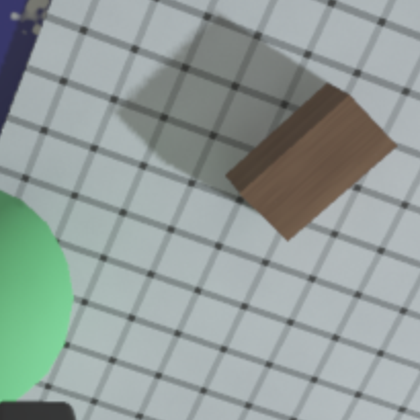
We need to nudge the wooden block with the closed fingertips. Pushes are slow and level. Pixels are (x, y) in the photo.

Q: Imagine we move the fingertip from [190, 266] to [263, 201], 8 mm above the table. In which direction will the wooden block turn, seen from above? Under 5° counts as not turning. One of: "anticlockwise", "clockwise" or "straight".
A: straight
